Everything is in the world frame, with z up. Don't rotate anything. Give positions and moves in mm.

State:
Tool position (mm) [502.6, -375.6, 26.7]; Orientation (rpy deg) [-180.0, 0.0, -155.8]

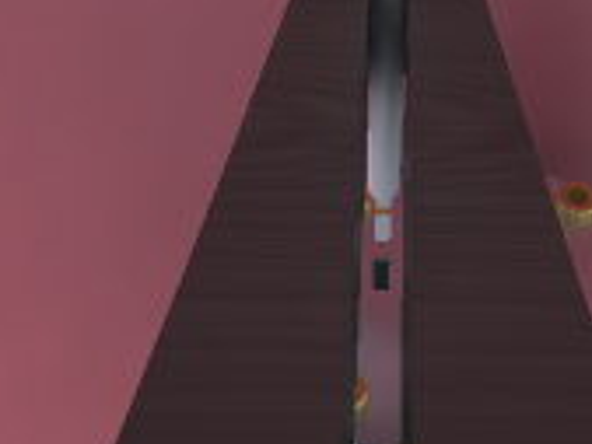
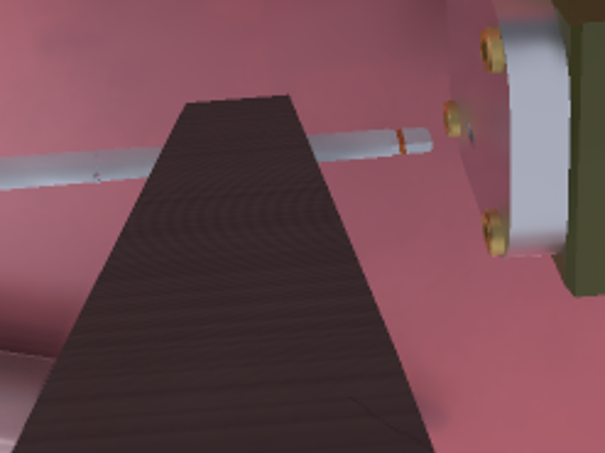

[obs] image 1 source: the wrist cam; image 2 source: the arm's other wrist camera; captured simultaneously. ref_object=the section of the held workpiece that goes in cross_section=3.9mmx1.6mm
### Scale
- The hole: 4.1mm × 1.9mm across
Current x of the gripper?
502.6
